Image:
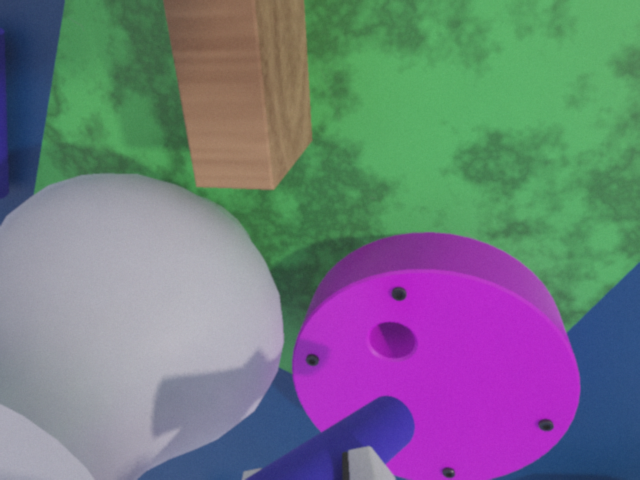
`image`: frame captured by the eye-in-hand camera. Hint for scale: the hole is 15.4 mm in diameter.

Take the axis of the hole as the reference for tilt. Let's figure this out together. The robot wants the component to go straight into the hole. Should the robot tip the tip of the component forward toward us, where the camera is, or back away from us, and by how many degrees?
Forward toward us, 25 degrees.

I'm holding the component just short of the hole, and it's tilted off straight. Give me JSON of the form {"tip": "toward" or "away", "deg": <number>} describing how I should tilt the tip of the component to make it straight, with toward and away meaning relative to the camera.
{"tip": "toward", "deg": 25}

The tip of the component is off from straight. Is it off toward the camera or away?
away

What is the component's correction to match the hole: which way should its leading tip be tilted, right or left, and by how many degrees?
Left, 22 degrees

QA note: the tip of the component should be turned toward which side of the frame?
Left

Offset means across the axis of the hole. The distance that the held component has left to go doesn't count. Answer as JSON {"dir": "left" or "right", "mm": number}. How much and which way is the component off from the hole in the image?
{"dir": "right", "mm": 2.5}

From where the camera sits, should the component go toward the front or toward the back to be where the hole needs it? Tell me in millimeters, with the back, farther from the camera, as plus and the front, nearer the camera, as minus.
-6.1 mm

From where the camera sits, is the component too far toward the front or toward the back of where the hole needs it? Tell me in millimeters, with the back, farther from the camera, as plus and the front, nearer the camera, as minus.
+6.1 mm

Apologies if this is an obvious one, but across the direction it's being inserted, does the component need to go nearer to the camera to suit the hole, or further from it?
nearer
